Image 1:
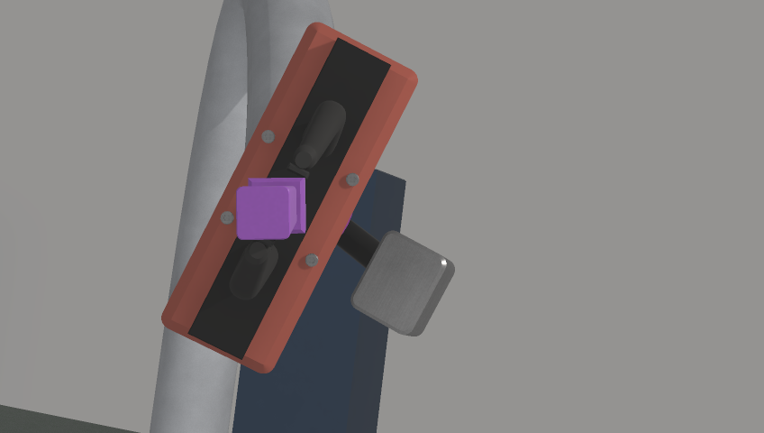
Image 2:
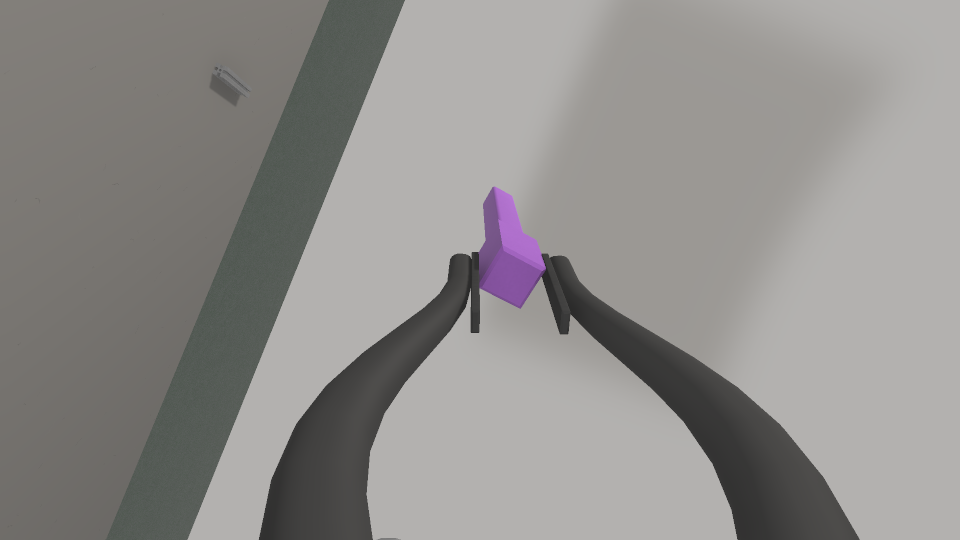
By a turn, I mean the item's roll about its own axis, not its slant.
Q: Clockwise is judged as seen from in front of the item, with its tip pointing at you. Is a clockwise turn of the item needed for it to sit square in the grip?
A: yes
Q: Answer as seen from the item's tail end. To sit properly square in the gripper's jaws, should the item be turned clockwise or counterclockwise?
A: counterclockwise
